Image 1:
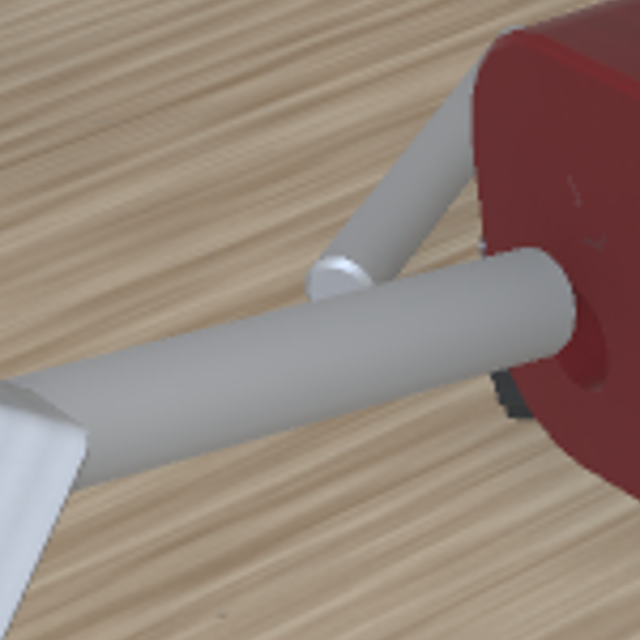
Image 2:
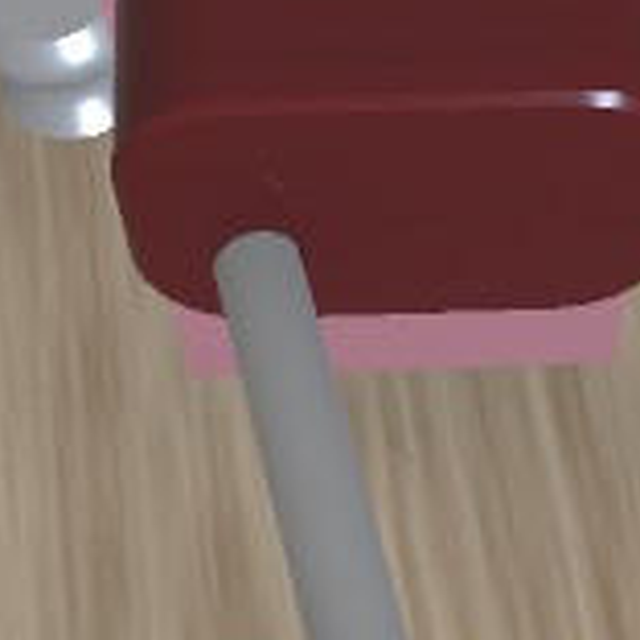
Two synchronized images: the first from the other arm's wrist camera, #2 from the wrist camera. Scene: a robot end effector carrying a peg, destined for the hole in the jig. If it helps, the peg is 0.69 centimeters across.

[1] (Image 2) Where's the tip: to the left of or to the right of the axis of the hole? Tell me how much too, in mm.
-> left, 0.5 mm
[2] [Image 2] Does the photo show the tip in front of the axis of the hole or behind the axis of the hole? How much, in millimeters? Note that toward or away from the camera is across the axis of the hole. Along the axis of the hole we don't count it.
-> in front, 3.1 mm
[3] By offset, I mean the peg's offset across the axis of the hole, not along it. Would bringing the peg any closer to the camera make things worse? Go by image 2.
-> Yes
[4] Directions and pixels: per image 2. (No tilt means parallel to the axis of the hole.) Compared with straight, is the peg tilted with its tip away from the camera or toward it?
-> It's tilted with its tip away from the camera.
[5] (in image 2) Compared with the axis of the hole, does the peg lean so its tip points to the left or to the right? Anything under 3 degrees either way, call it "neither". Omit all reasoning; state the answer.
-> left
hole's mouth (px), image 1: (575, 336)
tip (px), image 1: (543, 299)
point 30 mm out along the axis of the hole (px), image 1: (134, 503)
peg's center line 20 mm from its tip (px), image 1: (291, 367)
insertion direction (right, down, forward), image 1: [0.73, -0.30, 0.62]
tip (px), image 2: (255, 257)
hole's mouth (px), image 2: (262, 258)
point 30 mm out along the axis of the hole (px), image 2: (265, 605)
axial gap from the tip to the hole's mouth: 1.8 mm
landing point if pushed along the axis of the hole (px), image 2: (255, 237)
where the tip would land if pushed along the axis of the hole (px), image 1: (568, 290)
